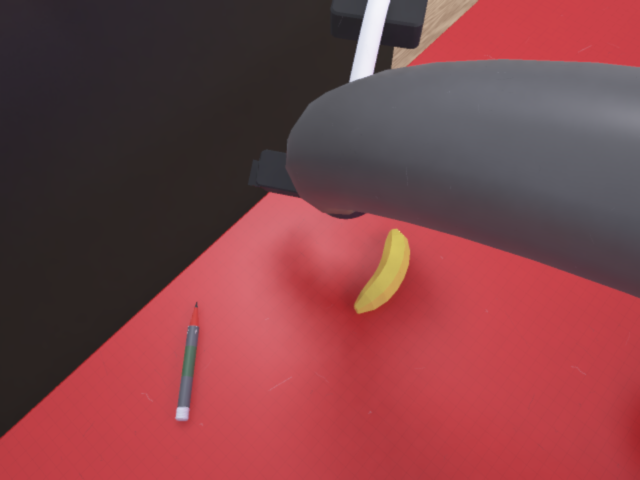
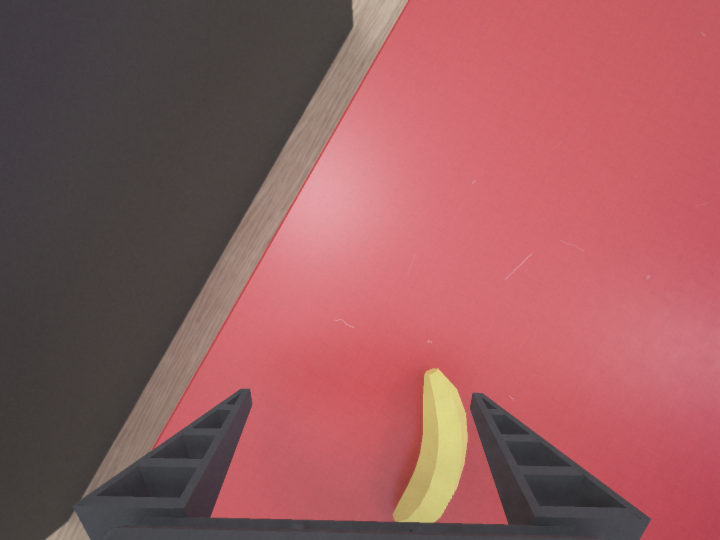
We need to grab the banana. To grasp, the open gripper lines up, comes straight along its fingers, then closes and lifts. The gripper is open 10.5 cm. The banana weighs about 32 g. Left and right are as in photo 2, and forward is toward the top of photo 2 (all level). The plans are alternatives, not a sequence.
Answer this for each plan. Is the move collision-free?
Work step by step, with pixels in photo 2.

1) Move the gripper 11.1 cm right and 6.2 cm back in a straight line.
Path of the gripper's tip: (360, 398) to (599, 535)
Height above the table: 5.1 cm to 5.1 cm
Nothing is in the way.
Answer: Yes

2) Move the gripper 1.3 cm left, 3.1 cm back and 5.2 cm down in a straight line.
Path of the gripper's tip: (360, 398) to (341, 418)
Height above the table: 5.1 cm to -0.1 cm
After 3.2 cm, a finger hits the banana at (447, 418).
Answer: No

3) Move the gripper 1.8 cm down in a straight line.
Path of the gripper's tip: (360, 398) to (361, 386)
Height above the table: 5.1 cm to 3.2 cm
Nothing is in the way.
Answer: Yes

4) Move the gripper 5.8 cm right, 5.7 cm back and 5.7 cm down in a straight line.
Path of the gripper's tip: (360, 398) to (451, 456)
Height above the table: 5.1 cm to -0.7 cm
After 8.5 cm, a finger hits the table at (352, 453).
Answer: No

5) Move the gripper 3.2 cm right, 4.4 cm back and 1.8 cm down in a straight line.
Path of the gripper's tip: (360, 398) to (422, 471)
Height above the table: 5.1 cm to 3.3 cm
Nothing is in the way.
Answer: Yes
